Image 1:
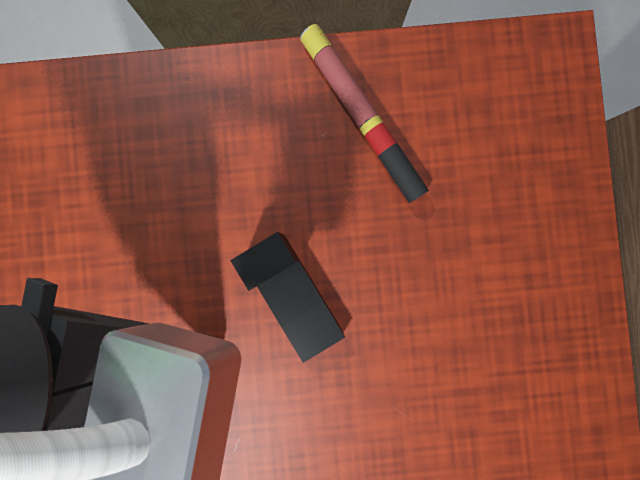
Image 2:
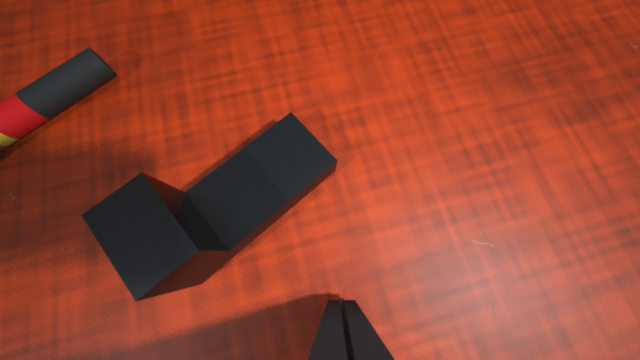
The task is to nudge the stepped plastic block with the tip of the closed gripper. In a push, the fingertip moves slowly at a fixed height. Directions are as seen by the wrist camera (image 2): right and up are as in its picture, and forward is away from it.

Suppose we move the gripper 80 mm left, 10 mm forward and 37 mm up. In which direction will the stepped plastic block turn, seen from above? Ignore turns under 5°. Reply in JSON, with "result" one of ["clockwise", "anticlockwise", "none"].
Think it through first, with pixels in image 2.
The push goes from (340, 308) to (168, 218).
In image 2, it goes mostly left.
The center of mass is at (224, 206). Projected to the push's height, it's at (232, 210).
The push's line passes below the center of mass.
Pushing left, below the center of mass, turns it clockwise.
Answer: {"result": "clockwise"}
